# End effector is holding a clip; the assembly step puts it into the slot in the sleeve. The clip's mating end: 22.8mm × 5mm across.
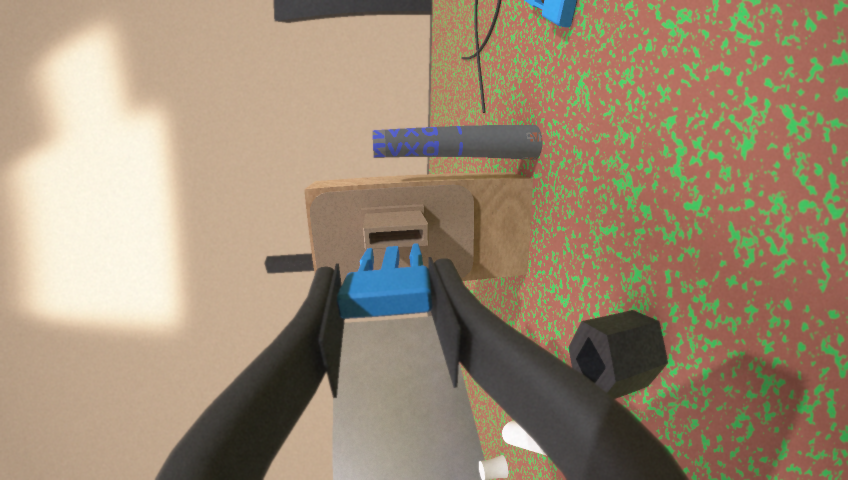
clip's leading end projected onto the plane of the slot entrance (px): [391, 242]
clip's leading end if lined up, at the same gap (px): [398, 246]
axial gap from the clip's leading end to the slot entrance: 12.6 mm
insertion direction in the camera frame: [-0.14, -0.29, 0.95]
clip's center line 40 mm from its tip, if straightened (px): [400, 297]
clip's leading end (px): [393, 251]
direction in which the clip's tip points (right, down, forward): [-0.02, -0.31, 0.95]
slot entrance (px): [396, 236]

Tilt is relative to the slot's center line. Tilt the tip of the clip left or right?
Left

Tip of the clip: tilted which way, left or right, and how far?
7° to the right

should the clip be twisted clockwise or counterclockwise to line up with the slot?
clockwise

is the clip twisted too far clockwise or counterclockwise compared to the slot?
counterclockwise

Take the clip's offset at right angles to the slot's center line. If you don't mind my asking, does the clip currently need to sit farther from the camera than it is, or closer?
closer

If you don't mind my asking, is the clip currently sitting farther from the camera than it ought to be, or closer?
farther

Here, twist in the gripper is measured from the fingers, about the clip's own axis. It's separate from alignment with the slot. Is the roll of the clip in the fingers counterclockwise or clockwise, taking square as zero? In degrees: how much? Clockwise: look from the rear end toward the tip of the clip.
counterclockwise, 4°
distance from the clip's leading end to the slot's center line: 3.0 mm
